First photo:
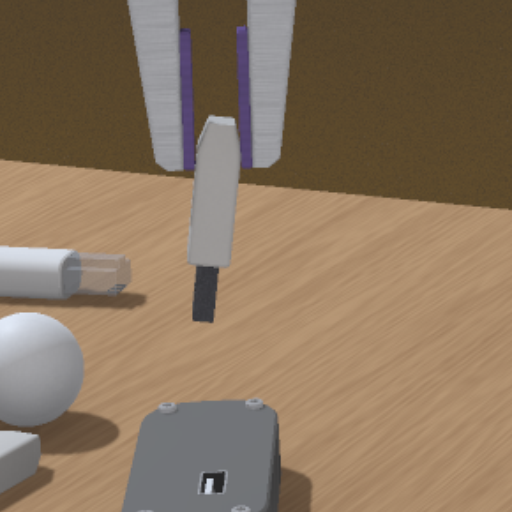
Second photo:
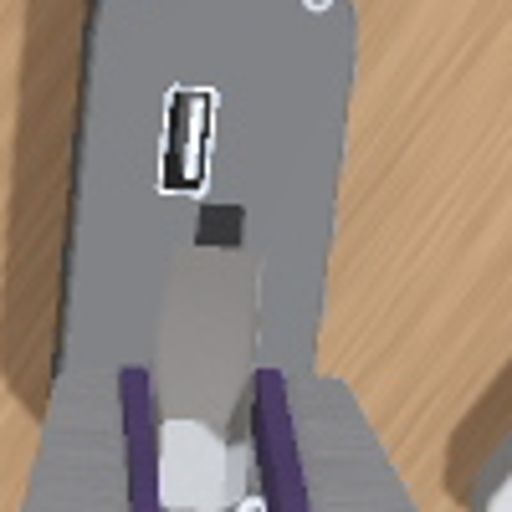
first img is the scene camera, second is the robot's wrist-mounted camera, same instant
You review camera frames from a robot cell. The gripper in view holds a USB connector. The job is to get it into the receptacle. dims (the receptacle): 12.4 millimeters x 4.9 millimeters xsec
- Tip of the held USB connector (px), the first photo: (202, 315)
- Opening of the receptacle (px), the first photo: (212, 482)
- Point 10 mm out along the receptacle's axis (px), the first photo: (210, 438)
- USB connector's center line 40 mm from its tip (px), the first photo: (221, 127)
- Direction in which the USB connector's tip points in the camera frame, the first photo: [-0.11, 0.98, 0.15]
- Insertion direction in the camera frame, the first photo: [0.04, 0.97, 0.22]
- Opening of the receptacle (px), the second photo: (187, 141)
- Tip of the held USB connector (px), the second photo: (219, 257)
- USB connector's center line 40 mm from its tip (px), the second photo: (193, 457)
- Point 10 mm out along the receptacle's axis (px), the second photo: (195, 169)
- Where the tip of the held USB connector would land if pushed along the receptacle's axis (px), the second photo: (186, 140)
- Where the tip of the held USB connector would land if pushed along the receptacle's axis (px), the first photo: (213, 482)
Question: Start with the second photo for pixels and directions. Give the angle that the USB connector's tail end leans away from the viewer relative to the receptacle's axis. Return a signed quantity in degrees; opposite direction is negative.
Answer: 1
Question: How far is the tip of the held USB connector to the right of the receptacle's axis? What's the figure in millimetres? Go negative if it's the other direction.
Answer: 0.0
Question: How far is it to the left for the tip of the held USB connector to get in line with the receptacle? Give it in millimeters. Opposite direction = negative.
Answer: 0.0
